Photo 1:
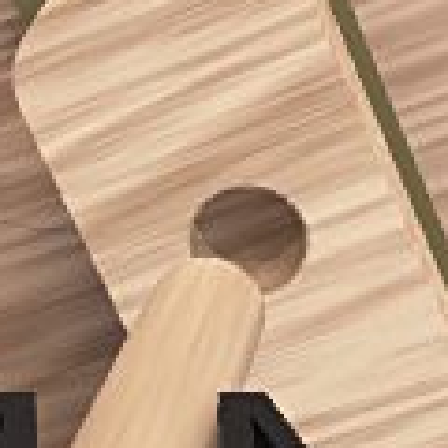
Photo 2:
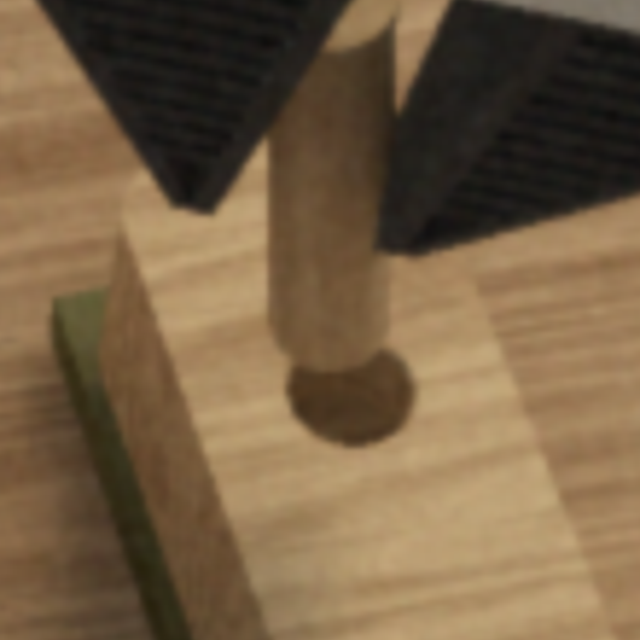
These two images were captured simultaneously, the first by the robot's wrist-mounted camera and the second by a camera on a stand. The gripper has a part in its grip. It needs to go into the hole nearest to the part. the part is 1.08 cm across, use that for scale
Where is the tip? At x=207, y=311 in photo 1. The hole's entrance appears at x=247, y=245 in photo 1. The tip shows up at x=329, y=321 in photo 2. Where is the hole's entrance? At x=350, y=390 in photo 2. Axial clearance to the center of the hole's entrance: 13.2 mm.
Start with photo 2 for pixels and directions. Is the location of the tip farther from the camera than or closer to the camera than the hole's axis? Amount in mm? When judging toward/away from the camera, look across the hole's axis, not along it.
closer, 1.9 mm

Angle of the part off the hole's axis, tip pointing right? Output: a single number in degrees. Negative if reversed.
7

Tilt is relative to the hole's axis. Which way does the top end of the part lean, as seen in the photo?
Left

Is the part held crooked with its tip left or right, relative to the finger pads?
right

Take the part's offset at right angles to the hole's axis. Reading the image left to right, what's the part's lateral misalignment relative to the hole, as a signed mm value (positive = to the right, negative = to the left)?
-3.3 mm

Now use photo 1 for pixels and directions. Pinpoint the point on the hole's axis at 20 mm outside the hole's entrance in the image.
x=243, y=325

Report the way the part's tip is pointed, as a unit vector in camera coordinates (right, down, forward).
[0.21, -0.34, 0.92]

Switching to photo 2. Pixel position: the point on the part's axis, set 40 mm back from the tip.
x=331, y=55

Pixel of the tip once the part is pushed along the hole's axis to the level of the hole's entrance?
x=311, y=399

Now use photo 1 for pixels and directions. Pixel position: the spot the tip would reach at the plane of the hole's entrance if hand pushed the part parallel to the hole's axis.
x=213, y=259
